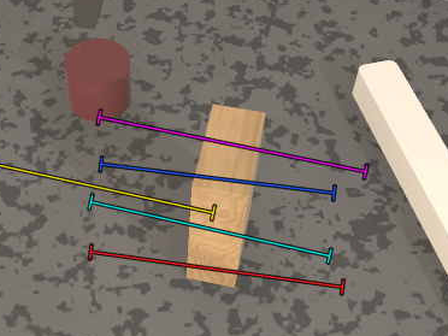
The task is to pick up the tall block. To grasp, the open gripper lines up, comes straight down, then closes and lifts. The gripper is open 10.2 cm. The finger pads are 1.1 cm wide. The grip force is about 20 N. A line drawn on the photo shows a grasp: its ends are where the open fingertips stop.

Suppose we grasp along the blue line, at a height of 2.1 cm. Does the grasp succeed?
Yes
